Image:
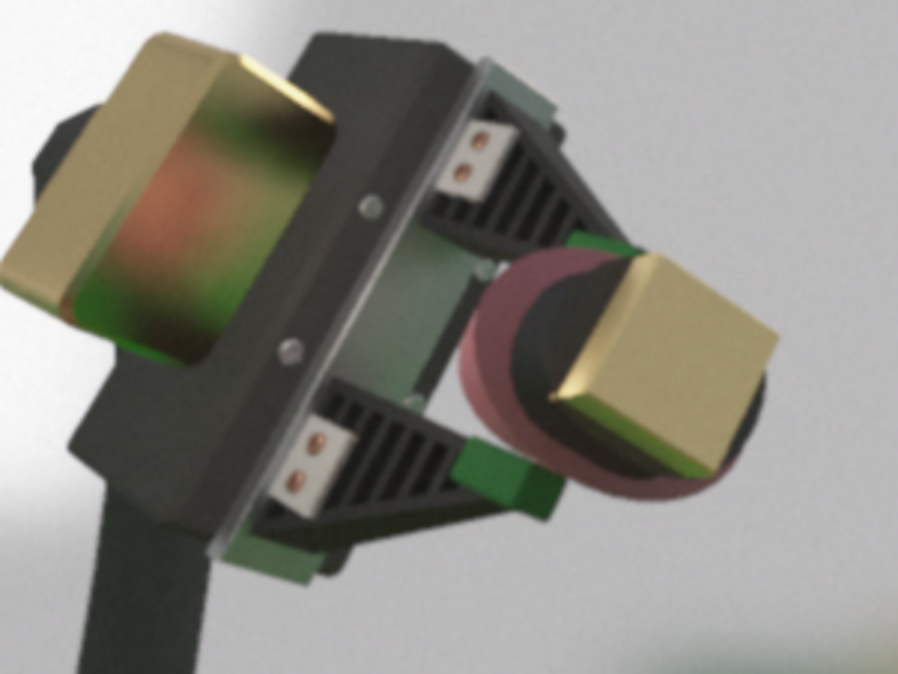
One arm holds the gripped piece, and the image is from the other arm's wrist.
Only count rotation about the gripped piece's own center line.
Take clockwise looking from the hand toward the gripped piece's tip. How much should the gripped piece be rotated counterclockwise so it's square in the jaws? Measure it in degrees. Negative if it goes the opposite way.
-6
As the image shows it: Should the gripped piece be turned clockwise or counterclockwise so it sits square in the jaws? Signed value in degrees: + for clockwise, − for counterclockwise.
-6
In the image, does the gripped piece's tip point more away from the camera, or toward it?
Toward
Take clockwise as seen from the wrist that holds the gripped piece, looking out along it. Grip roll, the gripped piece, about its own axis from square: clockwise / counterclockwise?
Counterclockwise
